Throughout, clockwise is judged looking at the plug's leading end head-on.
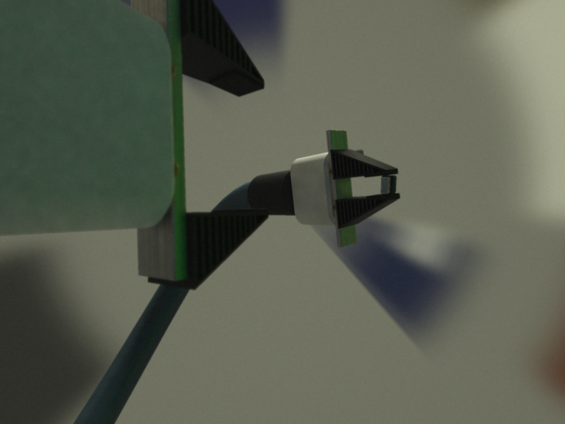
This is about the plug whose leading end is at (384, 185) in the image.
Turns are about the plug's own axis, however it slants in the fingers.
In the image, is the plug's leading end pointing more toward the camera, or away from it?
toward

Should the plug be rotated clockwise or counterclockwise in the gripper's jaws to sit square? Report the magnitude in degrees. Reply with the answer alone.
counterclockwise, 7°
